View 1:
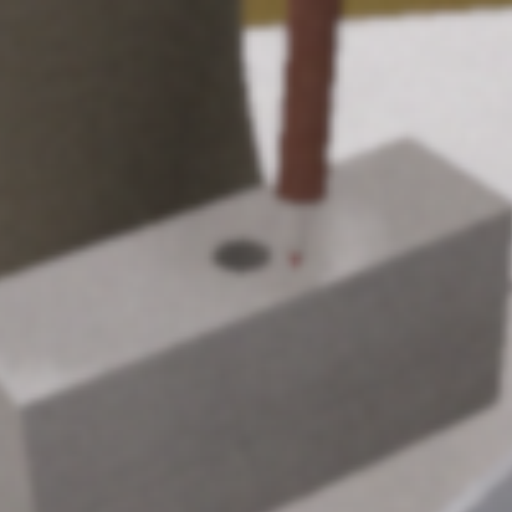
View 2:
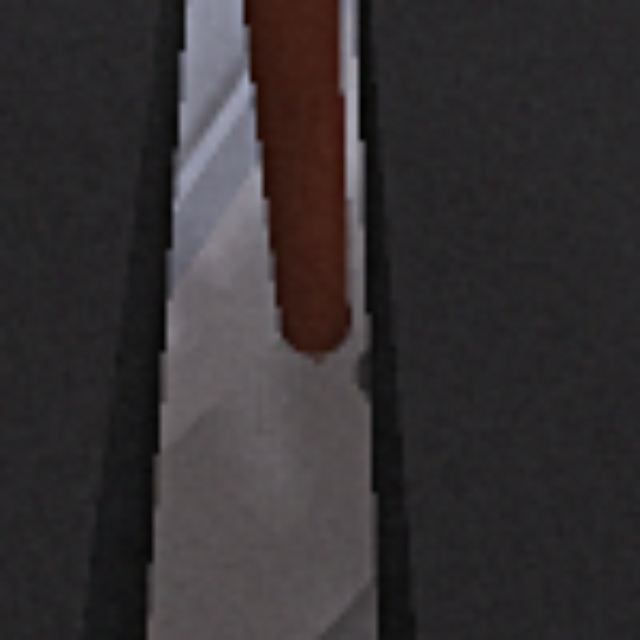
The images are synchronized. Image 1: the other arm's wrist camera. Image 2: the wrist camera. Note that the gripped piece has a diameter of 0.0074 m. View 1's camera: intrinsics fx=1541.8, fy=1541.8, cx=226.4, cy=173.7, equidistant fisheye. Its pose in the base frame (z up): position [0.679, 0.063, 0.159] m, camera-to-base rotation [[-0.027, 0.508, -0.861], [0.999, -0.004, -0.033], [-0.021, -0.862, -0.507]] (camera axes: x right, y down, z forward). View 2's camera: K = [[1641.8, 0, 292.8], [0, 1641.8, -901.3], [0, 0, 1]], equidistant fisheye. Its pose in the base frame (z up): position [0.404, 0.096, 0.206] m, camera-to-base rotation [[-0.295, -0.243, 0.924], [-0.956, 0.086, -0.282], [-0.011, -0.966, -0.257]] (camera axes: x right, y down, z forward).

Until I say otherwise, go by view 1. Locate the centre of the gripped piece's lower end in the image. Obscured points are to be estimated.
[294, 268]

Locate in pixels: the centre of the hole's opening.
[242, 255]

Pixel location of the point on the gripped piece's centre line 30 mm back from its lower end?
[310, 64]

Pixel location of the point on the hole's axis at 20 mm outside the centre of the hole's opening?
[239, 132]

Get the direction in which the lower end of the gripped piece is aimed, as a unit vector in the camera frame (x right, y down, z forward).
[-0.05, 0.92, 0.38]

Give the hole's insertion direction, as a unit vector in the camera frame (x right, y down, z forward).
[0.02, 0.86, 0.51]

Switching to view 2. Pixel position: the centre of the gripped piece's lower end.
[317, 363]

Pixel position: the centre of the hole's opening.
[394, 371]

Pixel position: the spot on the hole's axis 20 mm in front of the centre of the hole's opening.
[399, 277]

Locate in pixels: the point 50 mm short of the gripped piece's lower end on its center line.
[302, 156]

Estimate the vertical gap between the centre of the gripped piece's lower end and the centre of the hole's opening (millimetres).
0.2 mm

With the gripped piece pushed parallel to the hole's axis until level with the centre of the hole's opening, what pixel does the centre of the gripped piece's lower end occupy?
[317, 364]

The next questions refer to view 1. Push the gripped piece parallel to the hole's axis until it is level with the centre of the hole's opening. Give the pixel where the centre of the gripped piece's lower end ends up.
[294, 269]

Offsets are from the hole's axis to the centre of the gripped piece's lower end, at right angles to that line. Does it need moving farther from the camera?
Yes.

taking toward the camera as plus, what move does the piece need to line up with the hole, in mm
-3.7 mm

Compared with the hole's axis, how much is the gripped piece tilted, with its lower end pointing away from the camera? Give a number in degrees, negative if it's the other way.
-8

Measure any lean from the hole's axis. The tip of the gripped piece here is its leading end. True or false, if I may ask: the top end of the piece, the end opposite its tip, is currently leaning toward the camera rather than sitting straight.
False

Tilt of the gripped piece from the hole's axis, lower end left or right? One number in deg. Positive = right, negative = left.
-4

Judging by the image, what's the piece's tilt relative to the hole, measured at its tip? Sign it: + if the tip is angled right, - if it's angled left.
-4°

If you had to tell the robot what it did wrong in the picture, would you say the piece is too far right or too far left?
I'd say it's too far right.

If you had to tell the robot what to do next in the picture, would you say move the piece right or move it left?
I'd say move it left.
